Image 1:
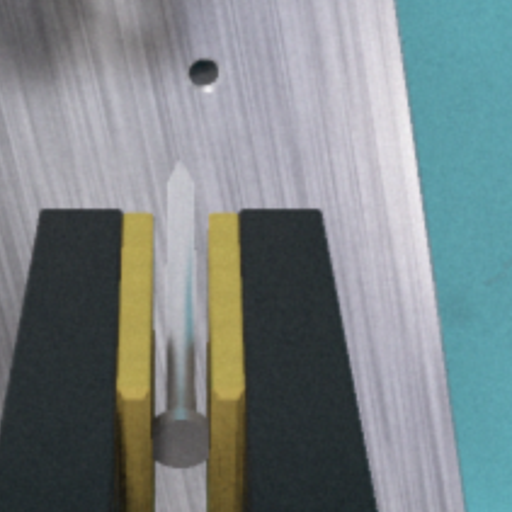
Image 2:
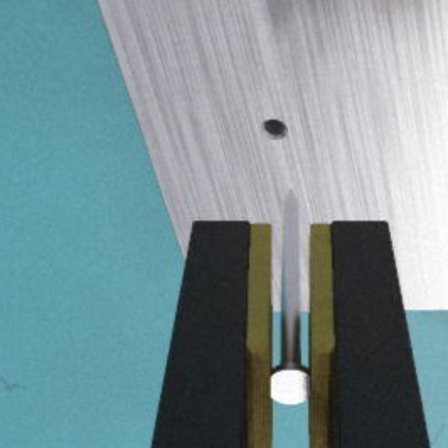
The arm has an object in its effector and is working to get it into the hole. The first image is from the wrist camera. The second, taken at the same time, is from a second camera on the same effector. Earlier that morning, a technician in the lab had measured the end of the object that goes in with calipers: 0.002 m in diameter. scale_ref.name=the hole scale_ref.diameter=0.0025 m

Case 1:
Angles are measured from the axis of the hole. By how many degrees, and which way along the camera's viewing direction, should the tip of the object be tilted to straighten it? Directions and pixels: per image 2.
8° toward the camera

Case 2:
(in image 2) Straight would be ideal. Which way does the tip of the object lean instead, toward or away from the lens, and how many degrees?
Away from the lens, 8°

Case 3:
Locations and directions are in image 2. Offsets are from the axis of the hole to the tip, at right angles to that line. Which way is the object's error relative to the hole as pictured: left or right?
Right

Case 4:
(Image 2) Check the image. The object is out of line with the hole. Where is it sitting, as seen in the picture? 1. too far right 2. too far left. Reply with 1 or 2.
1

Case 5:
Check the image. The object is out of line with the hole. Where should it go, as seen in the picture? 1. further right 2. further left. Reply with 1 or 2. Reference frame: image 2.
2

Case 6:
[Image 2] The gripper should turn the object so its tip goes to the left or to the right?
So the tip goes to the right.

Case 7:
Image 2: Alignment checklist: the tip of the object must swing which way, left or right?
right

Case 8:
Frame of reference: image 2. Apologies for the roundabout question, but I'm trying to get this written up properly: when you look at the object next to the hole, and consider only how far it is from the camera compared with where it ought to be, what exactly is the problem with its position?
It's too close to the camera

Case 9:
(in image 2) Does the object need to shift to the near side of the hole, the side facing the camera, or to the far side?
far
